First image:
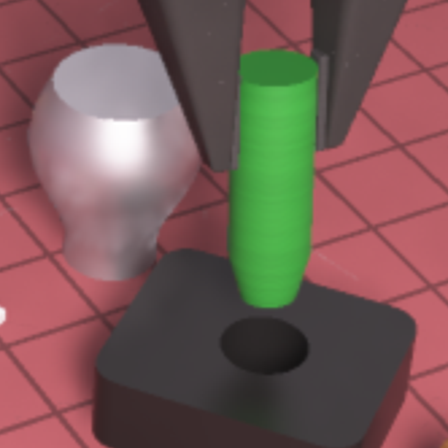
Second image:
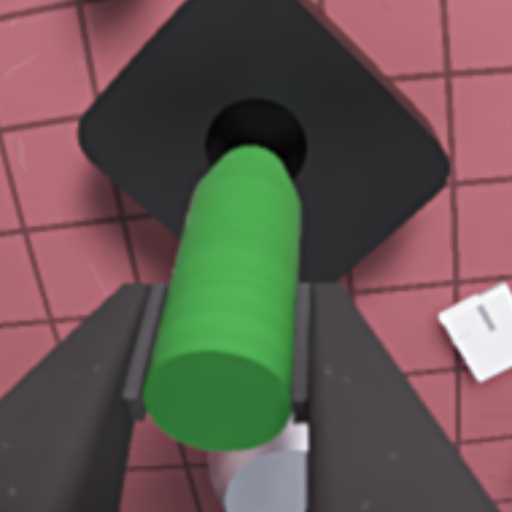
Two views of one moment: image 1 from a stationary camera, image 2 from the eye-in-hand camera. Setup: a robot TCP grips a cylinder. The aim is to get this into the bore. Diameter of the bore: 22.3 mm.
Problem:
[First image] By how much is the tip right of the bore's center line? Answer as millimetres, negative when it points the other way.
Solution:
-0.7

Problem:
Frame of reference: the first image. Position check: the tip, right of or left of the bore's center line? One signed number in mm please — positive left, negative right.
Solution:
0.7

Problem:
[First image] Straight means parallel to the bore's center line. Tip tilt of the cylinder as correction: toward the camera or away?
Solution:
As correction, the tip should be tilted 8.9° away from the camera.

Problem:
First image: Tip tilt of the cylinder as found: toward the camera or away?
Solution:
As found, the tip is tilted 8.9° toward the camera.

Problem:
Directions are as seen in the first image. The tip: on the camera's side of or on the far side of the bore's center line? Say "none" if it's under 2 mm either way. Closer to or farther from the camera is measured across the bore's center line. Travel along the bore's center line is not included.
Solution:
none
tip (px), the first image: (267, 293)
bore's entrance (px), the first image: (264, 345)
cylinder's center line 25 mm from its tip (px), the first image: (270, 202)
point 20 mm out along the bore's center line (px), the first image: (272, 282)
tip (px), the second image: (251, 177)
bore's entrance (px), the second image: (255, 147)
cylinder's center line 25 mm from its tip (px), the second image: (239, 251)
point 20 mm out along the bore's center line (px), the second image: (248, 179)
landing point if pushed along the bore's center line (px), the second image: (256, 152)
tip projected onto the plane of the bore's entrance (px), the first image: (262, 342)
